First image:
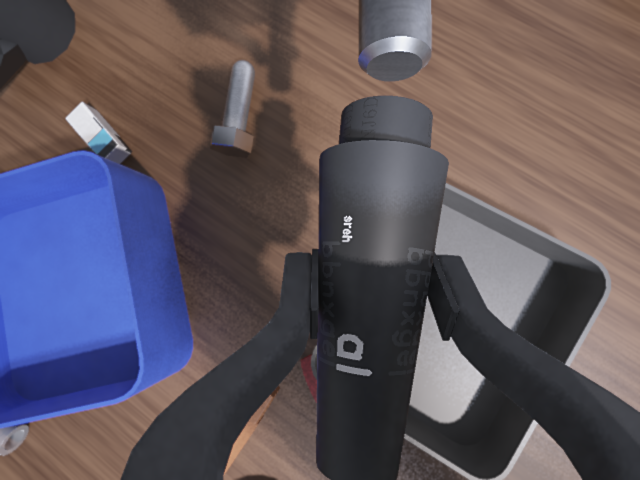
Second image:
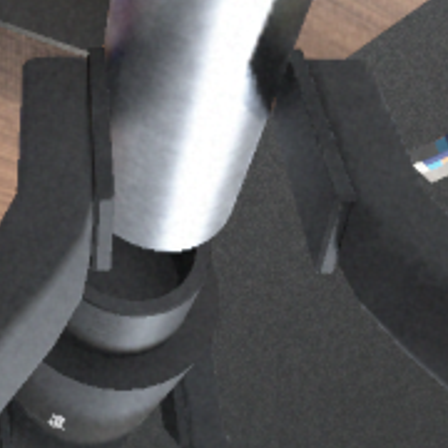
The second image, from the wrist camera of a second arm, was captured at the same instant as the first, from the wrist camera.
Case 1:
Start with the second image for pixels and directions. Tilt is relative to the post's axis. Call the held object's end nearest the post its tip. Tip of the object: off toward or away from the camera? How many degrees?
Away, 2°
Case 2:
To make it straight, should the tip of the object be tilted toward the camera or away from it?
The tip should be tilted 2° toward the camera.
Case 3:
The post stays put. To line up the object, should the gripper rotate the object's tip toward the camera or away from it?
Rotate the tip 2° toward the camera.
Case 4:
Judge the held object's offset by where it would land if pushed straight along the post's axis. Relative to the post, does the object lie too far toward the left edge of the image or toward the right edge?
It lies too far toward the left edge.
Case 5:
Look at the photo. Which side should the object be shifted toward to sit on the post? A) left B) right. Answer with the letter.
B
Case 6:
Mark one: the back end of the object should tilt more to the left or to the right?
right
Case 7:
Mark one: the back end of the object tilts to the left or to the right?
left
